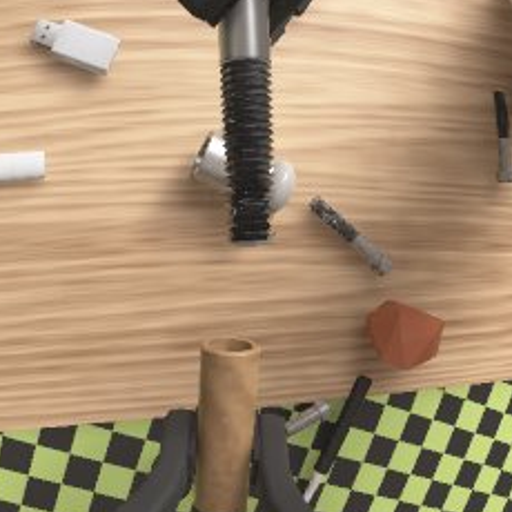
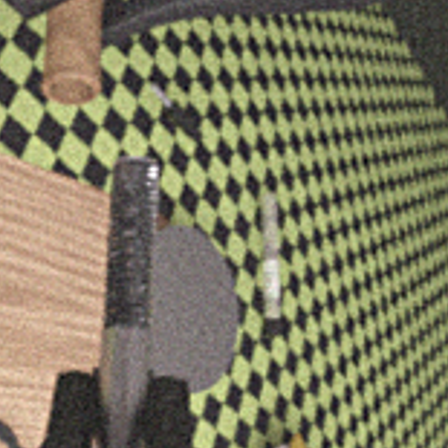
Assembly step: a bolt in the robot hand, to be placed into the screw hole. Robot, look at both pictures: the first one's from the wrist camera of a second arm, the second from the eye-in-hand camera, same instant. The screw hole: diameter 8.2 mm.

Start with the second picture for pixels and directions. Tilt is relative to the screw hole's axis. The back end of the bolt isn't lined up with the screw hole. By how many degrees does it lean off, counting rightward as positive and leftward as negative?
-2.9°
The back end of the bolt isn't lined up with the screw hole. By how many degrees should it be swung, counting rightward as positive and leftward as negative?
+2.9°
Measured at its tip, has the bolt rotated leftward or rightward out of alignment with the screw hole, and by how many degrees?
Rightward, 2.9°
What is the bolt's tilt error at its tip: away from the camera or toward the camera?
The tip is off by 6.1° toward the camera.
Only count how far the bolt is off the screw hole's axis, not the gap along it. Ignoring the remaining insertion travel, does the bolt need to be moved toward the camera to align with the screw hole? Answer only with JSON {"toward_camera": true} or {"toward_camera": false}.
{"toward_camera": false}
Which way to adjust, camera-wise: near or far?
Far.
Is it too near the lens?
Yes
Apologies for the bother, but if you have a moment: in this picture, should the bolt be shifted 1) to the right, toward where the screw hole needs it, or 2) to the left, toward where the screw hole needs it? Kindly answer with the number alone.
2
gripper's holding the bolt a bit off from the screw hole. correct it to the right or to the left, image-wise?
to the left
